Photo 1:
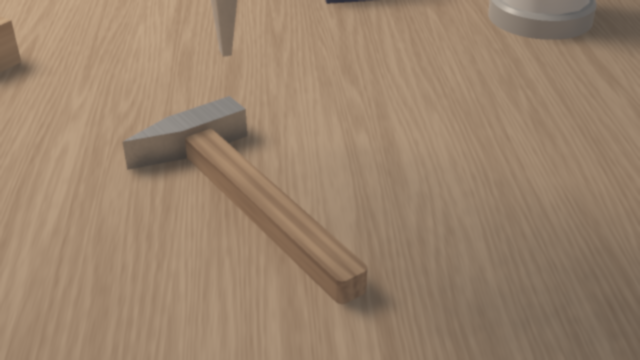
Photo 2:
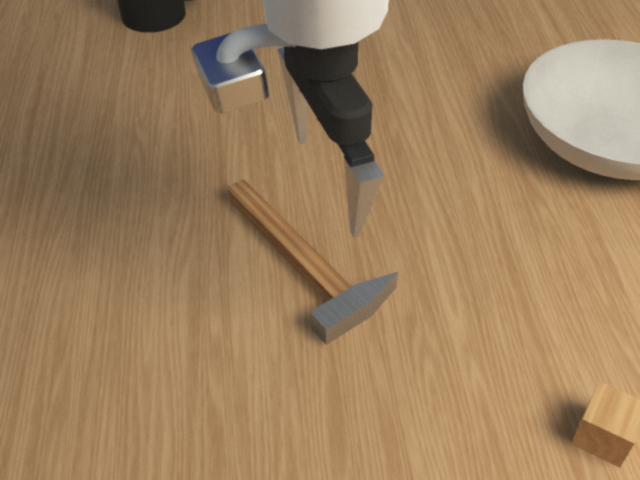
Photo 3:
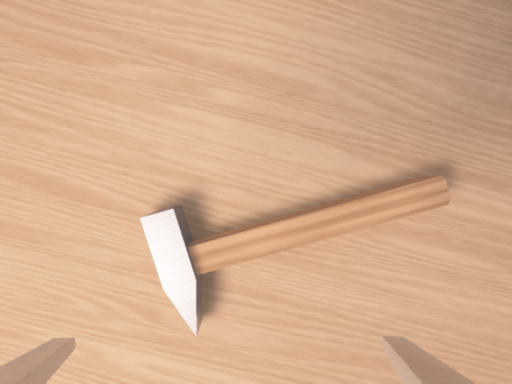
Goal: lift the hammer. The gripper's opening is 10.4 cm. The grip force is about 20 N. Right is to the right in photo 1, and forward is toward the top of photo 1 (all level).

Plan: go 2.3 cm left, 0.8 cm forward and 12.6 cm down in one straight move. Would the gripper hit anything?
Yes
